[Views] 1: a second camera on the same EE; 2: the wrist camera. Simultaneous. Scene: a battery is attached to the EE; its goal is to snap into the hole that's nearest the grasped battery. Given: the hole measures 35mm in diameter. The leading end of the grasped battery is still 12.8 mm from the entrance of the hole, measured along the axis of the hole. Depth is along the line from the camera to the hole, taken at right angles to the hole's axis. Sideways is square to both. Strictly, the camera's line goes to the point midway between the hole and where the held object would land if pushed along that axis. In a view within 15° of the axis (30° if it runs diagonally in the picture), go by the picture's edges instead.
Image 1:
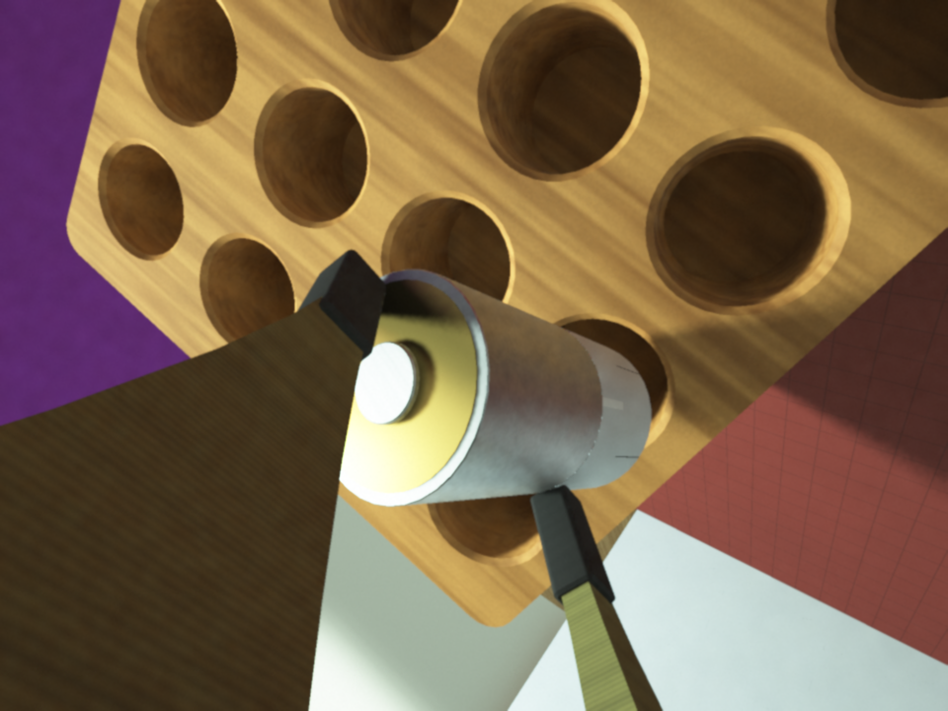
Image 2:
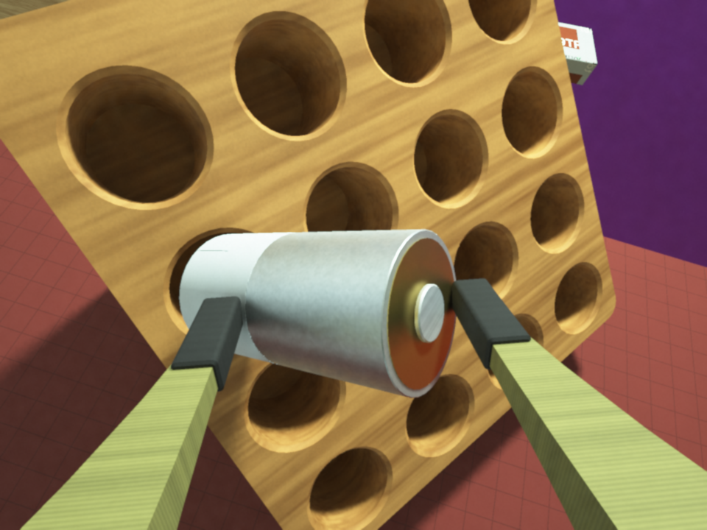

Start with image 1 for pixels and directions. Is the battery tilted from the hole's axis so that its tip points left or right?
right

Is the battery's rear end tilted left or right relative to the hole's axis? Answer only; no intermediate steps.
left

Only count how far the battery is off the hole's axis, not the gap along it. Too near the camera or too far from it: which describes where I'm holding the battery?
Too far from it.

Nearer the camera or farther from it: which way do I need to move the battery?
Nearer the camera.

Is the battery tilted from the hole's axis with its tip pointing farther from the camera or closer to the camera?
farther
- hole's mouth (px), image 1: [593, 389]
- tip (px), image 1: [579, 414]
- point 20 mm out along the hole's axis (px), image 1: [576, 418]
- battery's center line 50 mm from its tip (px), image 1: [440, 391]
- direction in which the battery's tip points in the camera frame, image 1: [0.59, 0.16, 0.79]
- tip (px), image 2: [232, 291]
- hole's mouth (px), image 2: [229, 287]
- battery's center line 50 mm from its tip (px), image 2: [379, 307]
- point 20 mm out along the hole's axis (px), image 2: [242, 302]
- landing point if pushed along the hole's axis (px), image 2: [225, 283]
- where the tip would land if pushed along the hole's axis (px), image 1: [589, 396]

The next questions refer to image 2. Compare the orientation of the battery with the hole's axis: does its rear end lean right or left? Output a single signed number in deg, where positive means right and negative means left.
+27

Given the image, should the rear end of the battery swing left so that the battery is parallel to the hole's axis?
yes

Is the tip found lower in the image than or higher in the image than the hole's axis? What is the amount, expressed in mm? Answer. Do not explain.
higher, 1.6 mm

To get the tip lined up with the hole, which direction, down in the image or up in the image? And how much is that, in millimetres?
down, 1.6 mm
